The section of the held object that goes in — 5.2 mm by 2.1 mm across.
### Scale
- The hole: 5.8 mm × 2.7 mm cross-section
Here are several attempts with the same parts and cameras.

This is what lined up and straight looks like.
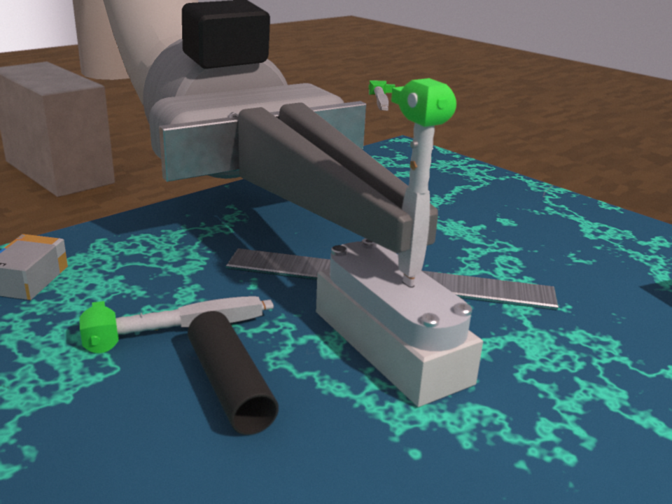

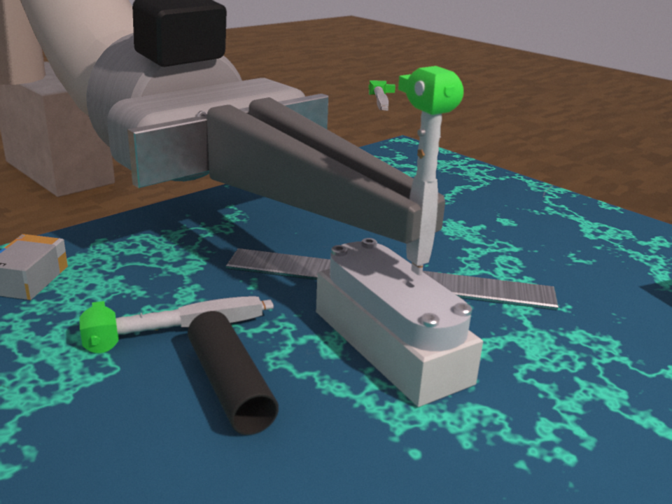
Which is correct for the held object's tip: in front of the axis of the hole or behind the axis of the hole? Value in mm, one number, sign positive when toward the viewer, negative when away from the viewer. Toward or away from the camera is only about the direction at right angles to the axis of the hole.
-2.4
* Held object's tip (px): [416, 272]
